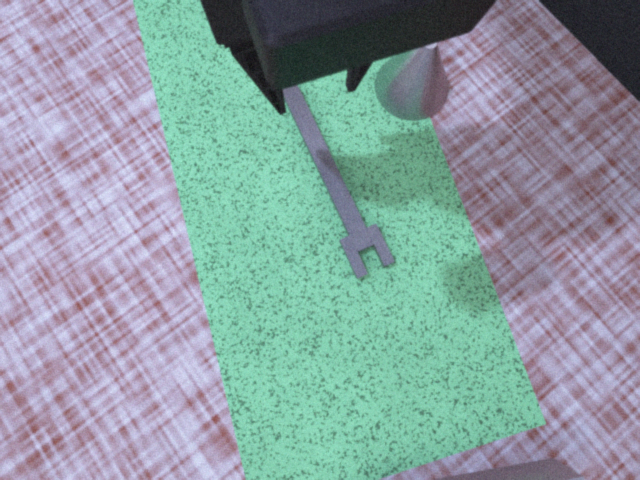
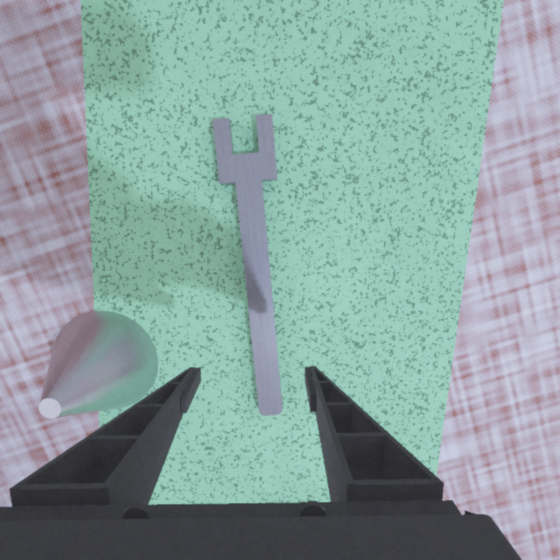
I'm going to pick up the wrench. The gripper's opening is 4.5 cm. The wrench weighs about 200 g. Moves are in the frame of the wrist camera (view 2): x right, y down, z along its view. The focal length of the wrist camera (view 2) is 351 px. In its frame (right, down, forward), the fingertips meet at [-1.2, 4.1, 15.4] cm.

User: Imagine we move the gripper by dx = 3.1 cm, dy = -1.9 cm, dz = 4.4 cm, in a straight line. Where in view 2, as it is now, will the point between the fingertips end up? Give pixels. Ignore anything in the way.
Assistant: [314, 319]

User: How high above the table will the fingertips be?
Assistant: 2.1 cm

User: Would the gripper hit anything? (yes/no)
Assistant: no

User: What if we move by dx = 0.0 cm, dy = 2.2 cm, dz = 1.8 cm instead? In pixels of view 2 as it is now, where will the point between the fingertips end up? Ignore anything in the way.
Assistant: [255, 409]

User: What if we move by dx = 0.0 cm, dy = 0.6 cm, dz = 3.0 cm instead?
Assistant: [257, 370]

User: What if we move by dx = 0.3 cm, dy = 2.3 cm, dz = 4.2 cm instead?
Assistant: [263, 394]

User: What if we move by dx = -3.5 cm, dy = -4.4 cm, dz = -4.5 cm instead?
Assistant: [128, 269]
